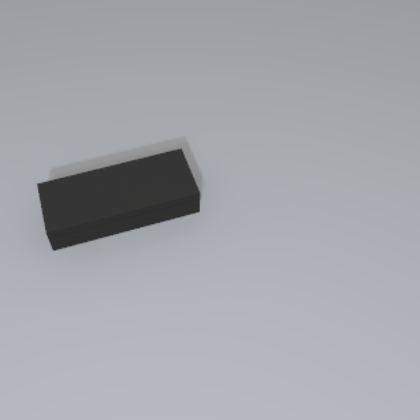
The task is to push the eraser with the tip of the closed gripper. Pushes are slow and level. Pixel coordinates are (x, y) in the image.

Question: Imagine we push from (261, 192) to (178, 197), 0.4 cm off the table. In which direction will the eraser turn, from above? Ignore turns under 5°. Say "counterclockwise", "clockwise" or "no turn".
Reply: no turn

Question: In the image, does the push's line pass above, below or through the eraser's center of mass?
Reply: Through it
